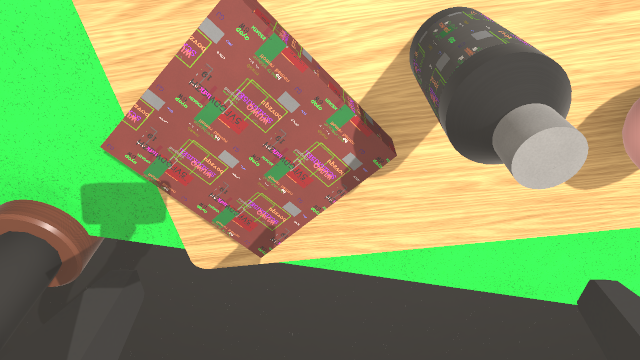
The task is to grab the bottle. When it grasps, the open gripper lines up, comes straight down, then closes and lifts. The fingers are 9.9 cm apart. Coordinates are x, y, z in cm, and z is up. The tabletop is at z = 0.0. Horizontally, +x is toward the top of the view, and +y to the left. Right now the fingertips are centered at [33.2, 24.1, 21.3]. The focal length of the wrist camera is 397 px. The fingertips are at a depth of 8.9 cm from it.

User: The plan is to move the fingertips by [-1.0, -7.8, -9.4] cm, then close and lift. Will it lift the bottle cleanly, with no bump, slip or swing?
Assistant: Yes.

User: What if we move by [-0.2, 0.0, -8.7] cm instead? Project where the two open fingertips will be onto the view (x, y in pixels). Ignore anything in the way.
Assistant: [223, 120] and [466, 125]

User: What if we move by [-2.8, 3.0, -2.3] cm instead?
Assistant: [94, 283] and [412, 290]
